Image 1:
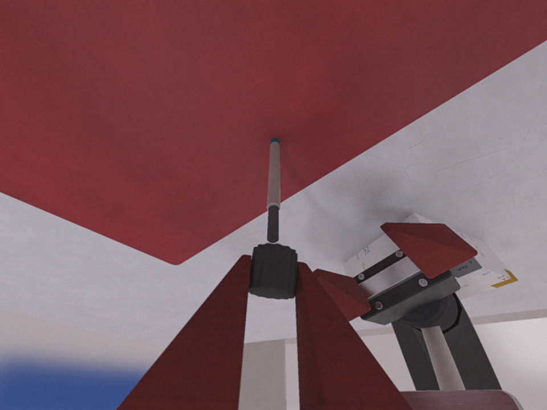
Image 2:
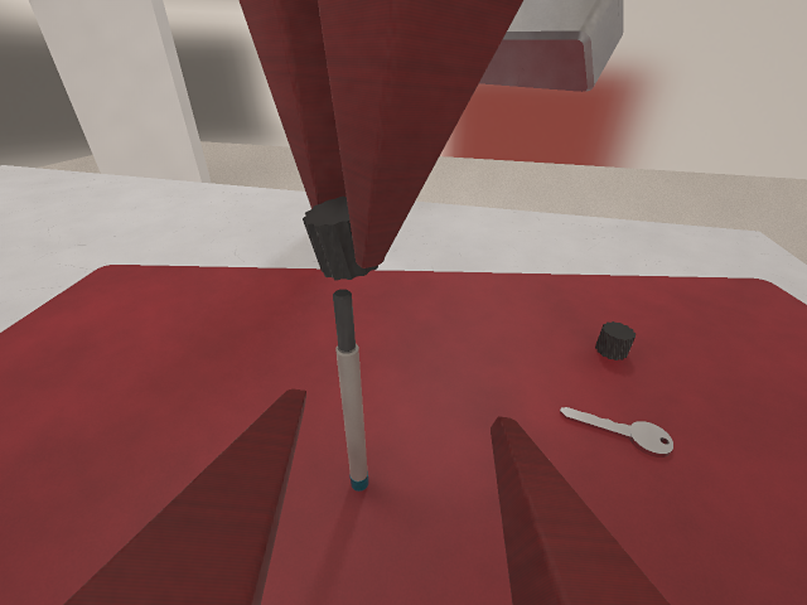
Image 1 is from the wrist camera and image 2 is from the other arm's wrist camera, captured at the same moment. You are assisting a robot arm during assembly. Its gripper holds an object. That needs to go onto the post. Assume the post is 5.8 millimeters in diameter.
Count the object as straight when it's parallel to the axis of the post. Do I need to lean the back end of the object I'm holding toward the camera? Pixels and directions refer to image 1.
Yes.

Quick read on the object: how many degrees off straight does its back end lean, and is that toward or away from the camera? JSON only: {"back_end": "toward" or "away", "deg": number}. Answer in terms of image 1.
{"back_end": "away", "deg": 10}

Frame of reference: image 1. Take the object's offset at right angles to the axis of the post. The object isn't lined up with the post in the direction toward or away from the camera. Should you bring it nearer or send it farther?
Farther

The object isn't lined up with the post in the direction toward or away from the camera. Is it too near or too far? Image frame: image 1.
Too near

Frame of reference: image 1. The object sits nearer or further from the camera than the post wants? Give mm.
Nearer, 4 mm.

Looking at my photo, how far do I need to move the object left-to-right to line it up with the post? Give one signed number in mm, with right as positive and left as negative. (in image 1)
-1 mm

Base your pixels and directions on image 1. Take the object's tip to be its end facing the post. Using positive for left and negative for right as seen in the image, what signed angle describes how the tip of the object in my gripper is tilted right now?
-5°

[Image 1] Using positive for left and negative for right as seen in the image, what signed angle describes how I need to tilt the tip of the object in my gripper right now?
5°

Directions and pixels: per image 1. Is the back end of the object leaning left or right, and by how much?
Left, 5°
